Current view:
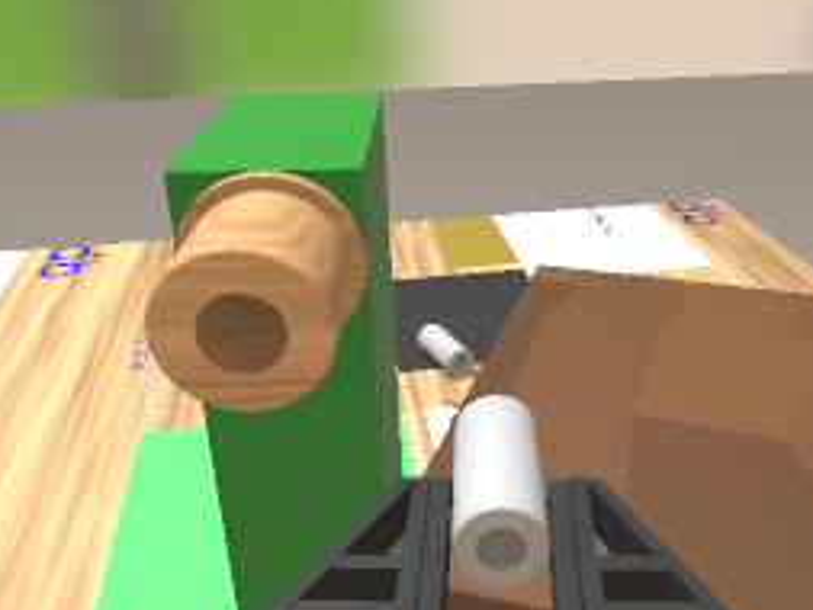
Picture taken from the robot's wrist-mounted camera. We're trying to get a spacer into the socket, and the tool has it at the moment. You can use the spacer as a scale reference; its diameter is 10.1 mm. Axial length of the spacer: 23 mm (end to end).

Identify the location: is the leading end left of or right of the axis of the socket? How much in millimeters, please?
31.9 mm right
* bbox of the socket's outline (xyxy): [193, 293, 288, 374]
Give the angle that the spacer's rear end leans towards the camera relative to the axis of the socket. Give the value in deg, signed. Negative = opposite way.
3.3
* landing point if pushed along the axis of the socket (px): (494, 417)
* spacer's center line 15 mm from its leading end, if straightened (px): (504, 511)
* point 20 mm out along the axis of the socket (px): (199, 431)
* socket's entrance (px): (241, 334)
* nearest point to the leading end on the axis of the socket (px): (236, 346)
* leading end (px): (495, 431)
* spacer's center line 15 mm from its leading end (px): (499, 503)
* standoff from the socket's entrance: 3.0 mm
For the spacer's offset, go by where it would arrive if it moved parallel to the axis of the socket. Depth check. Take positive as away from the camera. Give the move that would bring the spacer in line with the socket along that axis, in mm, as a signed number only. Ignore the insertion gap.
-7.6
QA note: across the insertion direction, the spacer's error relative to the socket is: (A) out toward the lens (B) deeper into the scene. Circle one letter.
B
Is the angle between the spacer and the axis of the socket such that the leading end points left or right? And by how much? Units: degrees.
2.6° right
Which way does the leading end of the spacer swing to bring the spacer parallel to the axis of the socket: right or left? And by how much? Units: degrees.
2.6° left
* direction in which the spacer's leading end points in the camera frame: [-0.03, -0.37, 0.93]
